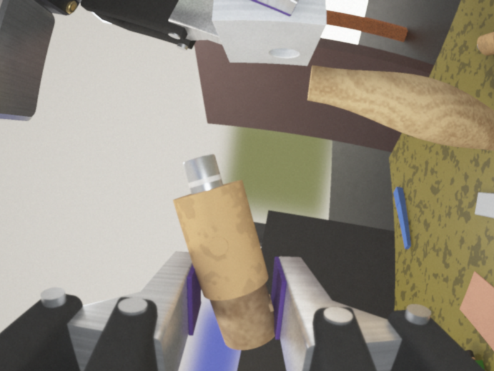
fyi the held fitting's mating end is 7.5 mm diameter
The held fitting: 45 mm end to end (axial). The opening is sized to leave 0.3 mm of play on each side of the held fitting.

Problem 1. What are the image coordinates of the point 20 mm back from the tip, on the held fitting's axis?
(222, 242)
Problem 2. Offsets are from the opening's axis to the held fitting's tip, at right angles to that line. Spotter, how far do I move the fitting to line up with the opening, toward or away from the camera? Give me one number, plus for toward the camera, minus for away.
-16 mm
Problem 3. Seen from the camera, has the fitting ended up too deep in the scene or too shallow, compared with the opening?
Too shallow
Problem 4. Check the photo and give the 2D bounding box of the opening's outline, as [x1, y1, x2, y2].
[269, 48, 298, 57]
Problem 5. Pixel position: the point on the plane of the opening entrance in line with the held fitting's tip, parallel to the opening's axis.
(205, 28)
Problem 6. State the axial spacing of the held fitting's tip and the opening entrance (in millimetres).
31
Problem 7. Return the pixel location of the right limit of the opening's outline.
(298, 54)
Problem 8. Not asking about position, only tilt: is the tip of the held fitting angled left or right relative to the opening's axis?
Left
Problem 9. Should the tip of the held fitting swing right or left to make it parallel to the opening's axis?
Right
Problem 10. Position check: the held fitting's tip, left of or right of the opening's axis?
Left
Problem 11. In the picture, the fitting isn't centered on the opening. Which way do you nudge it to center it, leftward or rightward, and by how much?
Rightward, 20 mm
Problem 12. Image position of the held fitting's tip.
(198, 158)
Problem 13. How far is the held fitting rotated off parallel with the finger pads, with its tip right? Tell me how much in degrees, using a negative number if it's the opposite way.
-18
